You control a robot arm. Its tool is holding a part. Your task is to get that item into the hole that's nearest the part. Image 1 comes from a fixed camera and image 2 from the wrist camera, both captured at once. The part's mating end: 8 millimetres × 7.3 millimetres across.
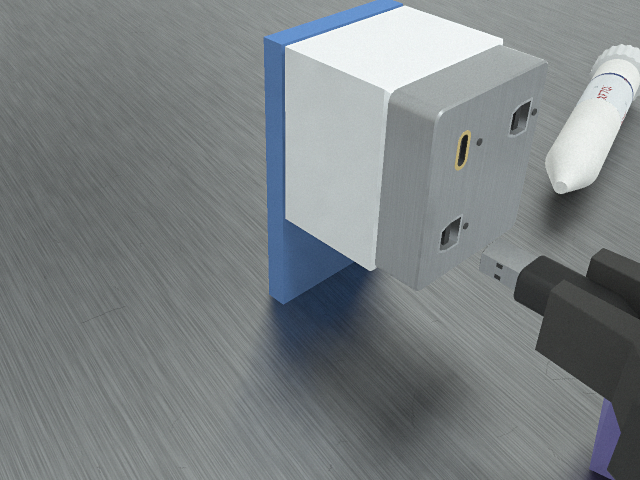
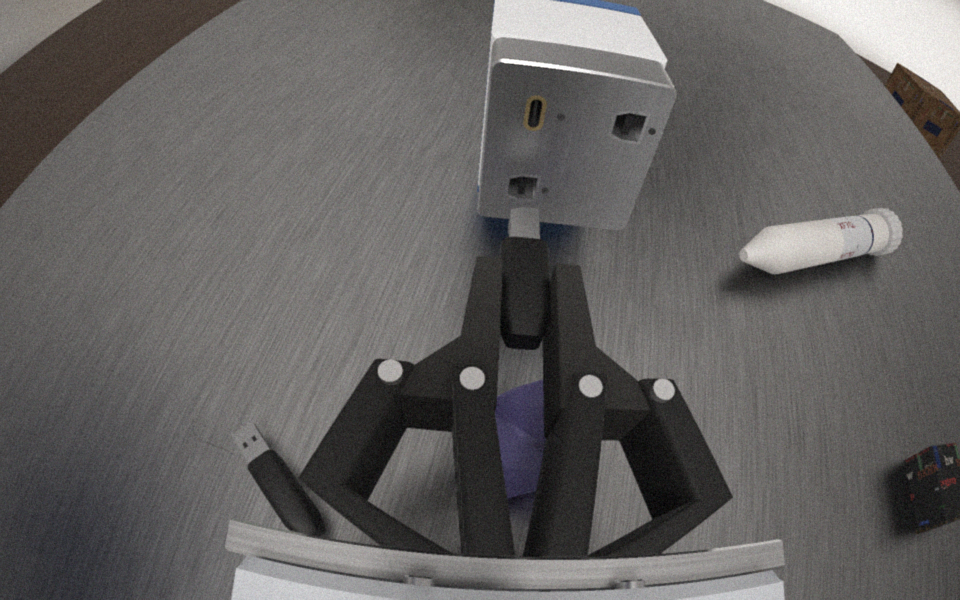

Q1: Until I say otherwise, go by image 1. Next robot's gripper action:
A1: It's lined up and straight, so push it straight in.
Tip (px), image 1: [488, 255]
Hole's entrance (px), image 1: [449, 235]
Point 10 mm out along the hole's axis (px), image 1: [480, 252]
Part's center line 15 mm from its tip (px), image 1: [538, 282]
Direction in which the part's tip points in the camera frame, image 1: [-0.70, -0.43, 0.57]
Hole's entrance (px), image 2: [522, 187]
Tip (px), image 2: [523, 217]
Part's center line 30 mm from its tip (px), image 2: [523, 307]
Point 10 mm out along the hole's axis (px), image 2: [522, 211]
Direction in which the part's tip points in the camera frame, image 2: [0.05, -0.81, 0.58]
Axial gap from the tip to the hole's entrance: 12.2 mm
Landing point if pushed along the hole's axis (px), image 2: [522, 187]
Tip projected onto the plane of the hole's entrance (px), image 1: [450, 235]
